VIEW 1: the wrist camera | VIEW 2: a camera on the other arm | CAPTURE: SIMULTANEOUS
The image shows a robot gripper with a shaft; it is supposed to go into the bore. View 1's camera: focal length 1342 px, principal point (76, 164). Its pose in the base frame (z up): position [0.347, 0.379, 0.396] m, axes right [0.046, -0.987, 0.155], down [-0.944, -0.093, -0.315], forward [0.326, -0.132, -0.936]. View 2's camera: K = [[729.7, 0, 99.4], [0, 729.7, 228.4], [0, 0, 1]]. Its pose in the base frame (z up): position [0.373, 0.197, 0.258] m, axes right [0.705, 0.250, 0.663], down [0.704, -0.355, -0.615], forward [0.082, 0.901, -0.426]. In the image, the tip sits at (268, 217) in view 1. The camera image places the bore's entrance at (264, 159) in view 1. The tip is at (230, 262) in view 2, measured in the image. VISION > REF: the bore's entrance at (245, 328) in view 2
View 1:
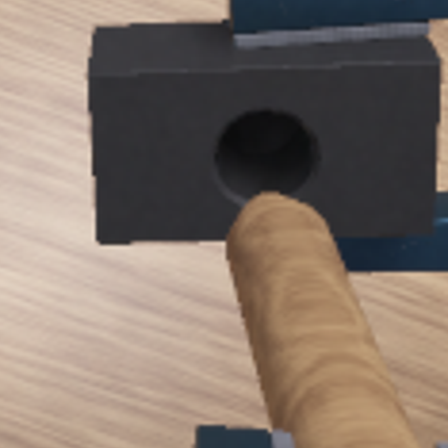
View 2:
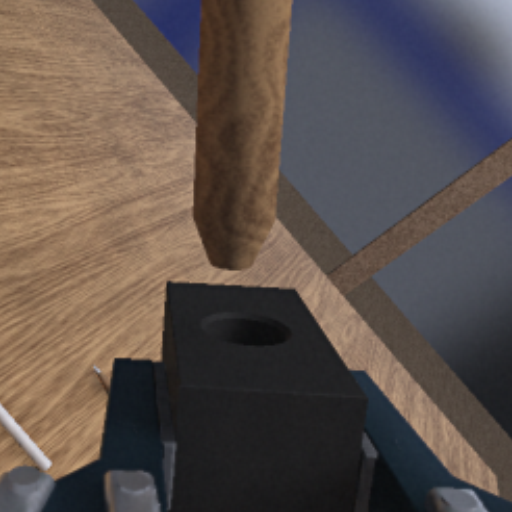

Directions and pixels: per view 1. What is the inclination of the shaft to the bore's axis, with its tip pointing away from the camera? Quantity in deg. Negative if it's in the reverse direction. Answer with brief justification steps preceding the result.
If it were straight, the shaft would be seen about 26° from end-on
It's seen about 29° from end-on
Its back end leans 29 - 26 = 3° farther from the camera, so its tip points closer to the camera
Final answer: -3
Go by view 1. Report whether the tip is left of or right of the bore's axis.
Left
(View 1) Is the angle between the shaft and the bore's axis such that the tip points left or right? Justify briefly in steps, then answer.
Tip at (268, 217)
50 mm back along its center line: (336, 418)
If it were straight, that would be at (300, 404)
The difference has a component of 33.1 px right
At about 8.85 px/mm, that's 33.1 / 8.85 = 3.7 mm
Its back end leans asin(3.7 / 50) = 4° that way, so its tip points left
Final answer: Left
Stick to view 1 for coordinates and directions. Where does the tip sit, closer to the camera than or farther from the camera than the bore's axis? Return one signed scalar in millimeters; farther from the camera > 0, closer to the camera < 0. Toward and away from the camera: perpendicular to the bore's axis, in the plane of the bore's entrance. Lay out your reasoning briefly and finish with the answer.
View 1: tip at (268, 217), bore at (264, 159)
View 2: tip at (230, 262), bore at (245, 328)
Let g be the gap along the axis, d the offset away from view 1's camera, and s the offset to the right in view 1
s ≈ -1.1 mm
In view 1 it looks 8.5 mm out along the axis: 0.39 g + 0.92 d + 0.01 s = 8.5
In view 2 it looks 11.8 mm out along the axis: 0.94 g - 0.12 d - 0.33 s = 11.8
Solving: g = 12.7 mm, d = 3.9 mm
Final answer: +3.9
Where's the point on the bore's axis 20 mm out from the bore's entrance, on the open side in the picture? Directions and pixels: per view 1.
(275, 214)
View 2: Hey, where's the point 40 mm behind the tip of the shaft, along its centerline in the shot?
(243, 43)
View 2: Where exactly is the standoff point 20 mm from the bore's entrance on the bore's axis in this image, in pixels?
(255, 226)
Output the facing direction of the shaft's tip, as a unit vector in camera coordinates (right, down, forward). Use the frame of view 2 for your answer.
[0.00, 0.95, 0.32]
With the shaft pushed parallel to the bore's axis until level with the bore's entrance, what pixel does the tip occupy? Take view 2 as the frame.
(225, 326)
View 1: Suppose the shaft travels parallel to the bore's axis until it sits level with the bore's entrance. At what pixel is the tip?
(262, 182)
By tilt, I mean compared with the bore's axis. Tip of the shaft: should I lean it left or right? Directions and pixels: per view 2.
Left.
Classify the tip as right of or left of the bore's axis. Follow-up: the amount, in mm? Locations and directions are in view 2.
Left, 3.9 mm
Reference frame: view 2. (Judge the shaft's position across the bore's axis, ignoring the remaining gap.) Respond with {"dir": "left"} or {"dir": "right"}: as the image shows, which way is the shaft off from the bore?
{"dir": "left"}
